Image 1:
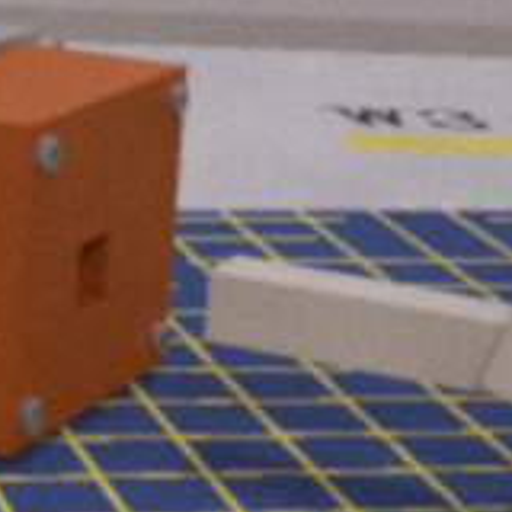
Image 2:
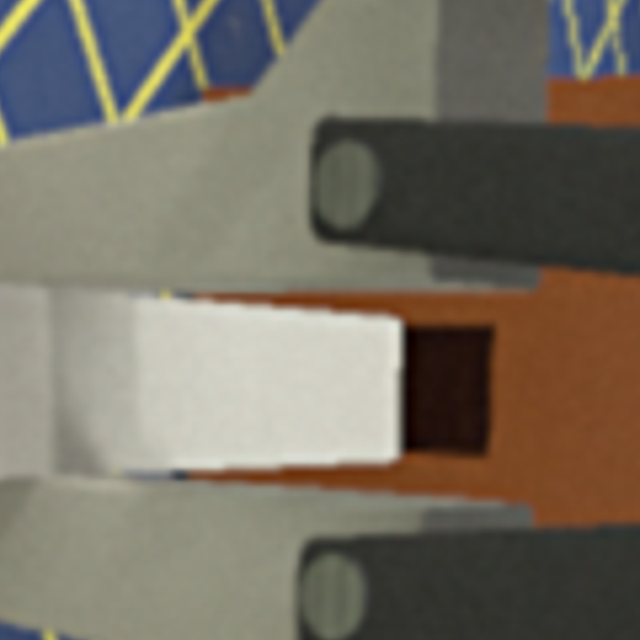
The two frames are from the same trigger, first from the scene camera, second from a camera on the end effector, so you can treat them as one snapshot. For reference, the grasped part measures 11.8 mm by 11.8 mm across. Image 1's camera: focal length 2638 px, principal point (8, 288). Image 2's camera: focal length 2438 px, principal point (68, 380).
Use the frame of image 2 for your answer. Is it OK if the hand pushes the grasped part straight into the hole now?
Yes. It's lined up and straight, so guide it straight in.
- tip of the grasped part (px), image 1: (220, 297)
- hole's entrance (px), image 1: (93, 274)
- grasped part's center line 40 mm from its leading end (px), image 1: (453, 340)
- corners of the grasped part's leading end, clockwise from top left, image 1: (210, 270), (236, 255), (230, 323), (204, 339)
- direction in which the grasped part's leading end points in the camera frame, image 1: [-0.90, -0.17, 0.40]
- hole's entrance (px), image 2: (426, 390)
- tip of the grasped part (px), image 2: (332, 387)
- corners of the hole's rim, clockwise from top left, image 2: (365, 323), (491, 325), (487, 459), (361, 454)
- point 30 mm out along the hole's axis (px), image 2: (300, 387)
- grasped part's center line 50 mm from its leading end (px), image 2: (49, 381)
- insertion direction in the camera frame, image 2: [0.48, 0.01, 0.88]
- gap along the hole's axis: 23.2 mm
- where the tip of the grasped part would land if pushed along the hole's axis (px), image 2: (427, 390)
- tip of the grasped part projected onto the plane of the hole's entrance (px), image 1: (93, 274)
